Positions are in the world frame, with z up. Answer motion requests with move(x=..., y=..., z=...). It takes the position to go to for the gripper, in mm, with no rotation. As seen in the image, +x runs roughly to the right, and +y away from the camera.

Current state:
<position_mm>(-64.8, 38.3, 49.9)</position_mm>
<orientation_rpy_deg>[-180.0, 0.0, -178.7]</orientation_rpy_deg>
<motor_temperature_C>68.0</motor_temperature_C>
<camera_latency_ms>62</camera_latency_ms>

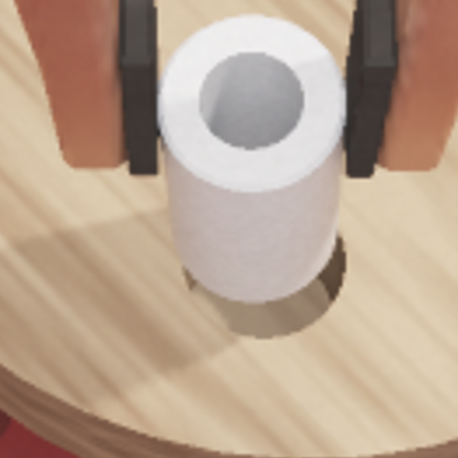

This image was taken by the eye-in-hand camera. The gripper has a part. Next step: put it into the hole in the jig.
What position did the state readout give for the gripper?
(-64.8, 38.3, 49.9)
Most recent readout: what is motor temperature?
68.0 C
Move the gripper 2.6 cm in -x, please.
move(x=-90.8, y=38.3, z=49.9)
